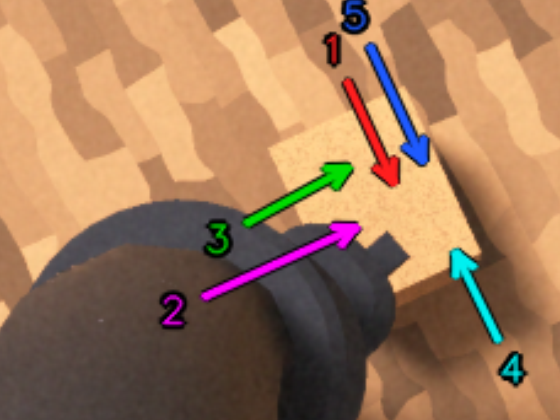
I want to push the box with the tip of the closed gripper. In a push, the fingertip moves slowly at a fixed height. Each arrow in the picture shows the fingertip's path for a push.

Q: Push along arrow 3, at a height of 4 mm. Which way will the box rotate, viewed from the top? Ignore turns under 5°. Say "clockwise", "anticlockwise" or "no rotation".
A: clockwise
